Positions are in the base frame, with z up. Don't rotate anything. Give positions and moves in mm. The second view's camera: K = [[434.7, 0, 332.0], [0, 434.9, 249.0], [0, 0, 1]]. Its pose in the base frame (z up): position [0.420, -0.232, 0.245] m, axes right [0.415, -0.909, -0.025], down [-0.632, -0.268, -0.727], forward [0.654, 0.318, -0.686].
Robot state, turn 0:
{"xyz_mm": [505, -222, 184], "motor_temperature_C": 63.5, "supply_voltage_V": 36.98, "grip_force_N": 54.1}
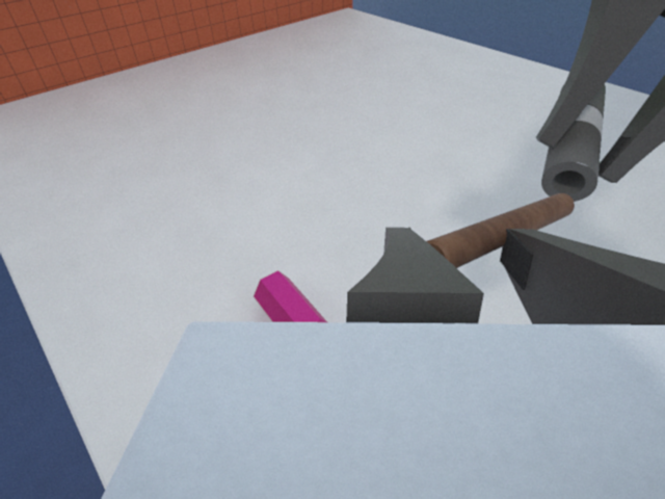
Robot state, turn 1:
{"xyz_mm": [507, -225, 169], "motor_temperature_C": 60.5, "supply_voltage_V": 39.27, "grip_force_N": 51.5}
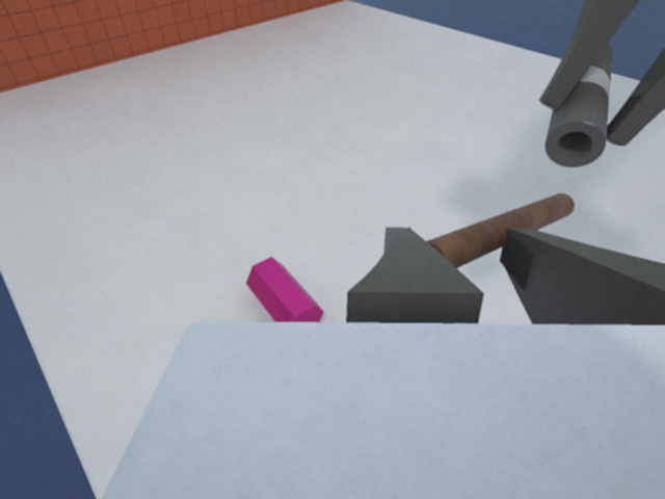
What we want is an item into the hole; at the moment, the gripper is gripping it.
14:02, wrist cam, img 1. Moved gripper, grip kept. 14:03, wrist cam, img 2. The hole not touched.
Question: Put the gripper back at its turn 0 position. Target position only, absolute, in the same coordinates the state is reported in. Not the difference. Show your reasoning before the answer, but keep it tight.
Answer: Now at [507, -225, 169]
Move by [-2, 3, 15]
x: 507 - 2 = 505
y: -225 + 3 = -222
z: 169 + 15 = 184
=> [505, -222, 184]

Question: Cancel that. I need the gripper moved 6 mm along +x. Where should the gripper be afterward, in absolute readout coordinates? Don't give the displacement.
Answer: [513, -225, 169]
